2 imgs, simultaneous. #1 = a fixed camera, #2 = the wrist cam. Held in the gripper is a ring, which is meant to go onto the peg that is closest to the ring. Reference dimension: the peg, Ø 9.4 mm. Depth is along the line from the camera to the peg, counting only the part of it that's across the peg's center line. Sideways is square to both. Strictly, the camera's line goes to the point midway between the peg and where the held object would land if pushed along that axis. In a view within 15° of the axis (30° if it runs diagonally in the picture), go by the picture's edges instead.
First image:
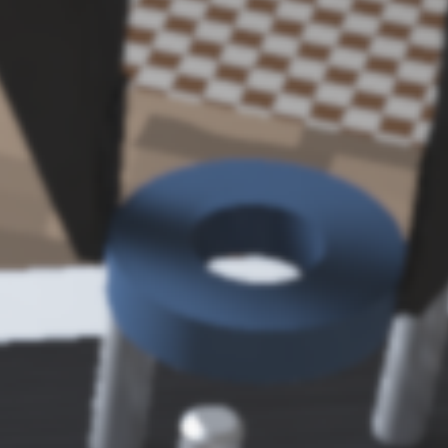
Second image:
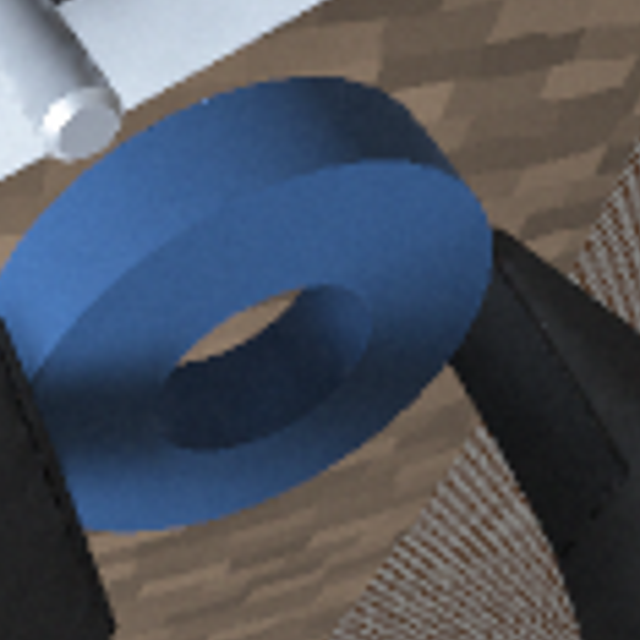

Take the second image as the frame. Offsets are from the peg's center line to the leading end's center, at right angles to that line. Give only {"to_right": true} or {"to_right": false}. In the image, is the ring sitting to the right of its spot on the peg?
{"to_right": true}
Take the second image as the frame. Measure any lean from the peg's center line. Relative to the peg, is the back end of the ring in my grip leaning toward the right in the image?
No
